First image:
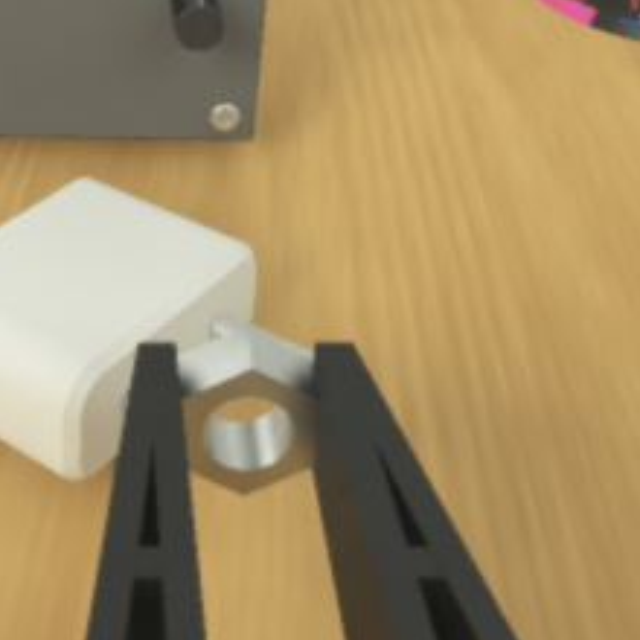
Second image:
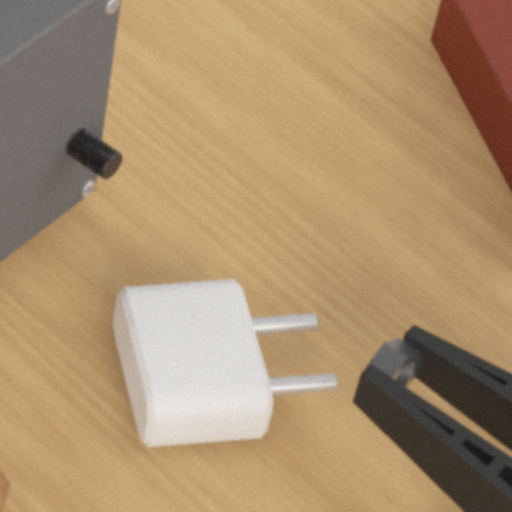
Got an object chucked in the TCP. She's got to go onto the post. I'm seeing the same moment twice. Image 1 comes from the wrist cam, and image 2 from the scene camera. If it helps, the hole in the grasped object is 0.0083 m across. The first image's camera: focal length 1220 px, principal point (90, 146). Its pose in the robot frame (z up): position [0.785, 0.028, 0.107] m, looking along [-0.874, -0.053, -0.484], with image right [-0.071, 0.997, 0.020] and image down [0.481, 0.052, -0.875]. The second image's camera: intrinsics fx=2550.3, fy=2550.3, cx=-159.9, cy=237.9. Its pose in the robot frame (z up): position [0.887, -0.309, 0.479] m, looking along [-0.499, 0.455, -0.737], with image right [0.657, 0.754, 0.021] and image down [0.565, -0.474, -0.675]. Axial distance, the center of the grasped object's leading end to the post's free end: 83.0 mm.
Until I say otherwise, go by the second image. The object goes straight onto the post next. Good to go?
No. Swing the object's back end 2.5° away from the viewer, pivoting on its leading end. Move the object 0.26 cm toward the top of the picture. Then guide it straight on.

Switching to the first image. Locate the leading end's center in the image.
(240, 388)

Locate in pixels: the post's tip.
(199, 29)

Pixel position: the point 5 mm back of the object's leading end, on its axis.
(245, 421)

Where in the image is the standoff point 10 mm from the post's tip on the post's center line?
(204, 56)

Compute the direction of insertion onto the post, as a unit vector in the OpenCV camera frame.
[0.00, -0.48, 0.88]

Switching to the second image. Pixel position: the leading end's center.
(379, 363)

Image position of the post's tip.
(112, 166)

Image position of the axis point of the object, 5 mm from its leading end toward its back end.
(396, 374)

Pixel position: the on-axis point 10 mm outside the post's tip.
(144, 188)

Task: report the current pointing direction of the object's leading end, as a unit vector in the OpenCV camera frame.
[-0.70, -0.50, 0.51]

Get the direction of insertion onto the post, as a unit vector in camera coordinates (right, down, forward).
[-0.71, -0.53, 0.47]

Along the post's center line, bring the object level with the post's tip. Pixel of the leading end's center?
(106, 175)

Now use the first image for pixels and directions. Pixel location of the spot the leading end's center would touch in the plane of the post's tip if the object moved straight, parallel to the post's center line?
(185, 37)

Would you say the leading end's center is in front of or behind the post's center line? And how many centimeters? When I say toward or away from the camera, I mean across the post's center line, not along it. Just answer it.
Behind, 0.09 cm
